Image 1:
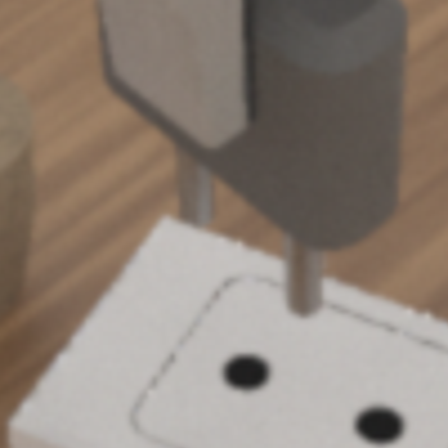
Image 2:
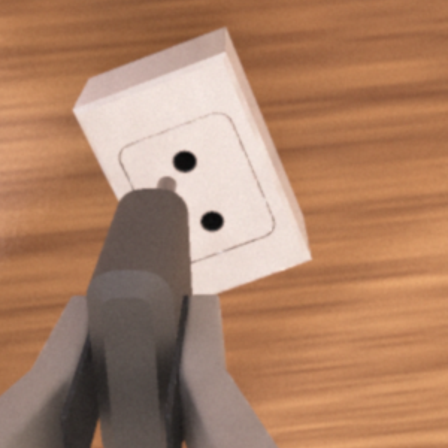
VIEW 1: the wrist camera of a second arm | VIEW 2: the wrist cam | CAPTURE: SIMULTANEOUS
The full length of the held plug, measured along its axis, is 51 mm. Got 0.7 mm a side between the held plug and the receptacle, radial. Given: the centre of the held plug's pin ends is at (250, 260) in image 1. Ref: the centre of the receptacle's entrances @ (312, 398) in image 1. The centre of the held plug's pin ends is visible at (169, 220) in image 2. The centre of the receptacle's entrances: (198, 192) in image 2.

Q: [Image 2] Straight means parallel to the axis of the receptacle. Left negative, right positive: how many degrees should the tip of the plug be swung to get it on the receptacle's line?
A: -3°
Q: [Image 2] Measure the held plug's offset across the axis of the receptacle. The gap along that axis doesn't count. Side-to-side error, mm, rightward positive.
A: -6 mm
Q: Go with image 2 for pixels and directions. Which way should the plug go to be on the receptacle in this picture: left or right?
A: right
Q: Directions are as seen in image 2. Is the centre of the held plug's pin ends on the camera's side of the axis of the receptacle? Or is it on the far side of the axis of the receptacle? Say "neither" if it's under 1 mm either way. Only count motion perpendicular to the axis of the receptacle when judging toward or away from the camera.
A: camera's side
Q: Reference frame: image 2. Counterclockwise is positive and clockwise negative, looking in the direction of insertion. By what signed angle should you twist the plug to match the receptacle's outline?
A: +20°
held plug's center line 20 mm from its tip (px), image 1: (247, 143)
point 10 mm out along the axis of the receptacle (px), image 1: (314, 346)
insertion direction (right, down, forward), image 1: [0.03, 0.57, 0.82]
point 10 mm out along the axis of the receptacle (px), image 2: (197, 210)
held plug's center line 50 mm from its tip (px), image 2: (134, 381)
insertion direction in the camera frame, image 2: [-0.06, -0.32, 0.94]
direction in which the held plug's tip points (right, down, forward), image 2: [-0.01, -0.34, 0.94]
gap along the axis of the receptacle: 25 mm
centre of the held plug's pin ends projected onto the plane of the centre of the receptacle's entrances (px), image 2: (176, 172)
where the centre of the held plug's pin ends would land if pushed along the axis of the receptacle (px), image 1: (248, 395)
